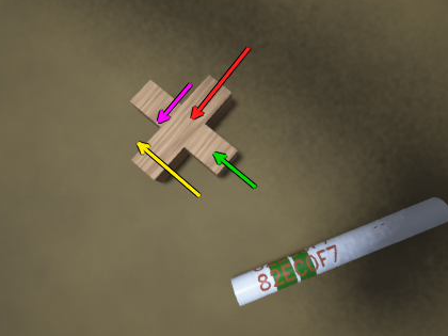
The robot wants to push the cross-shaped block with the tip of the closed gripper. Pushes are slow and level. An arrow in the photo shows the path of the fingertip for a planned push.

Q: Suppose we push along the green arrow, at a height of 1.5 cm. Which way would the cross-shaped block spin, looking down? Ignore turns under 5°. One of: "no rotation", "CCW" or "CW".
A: no rotation
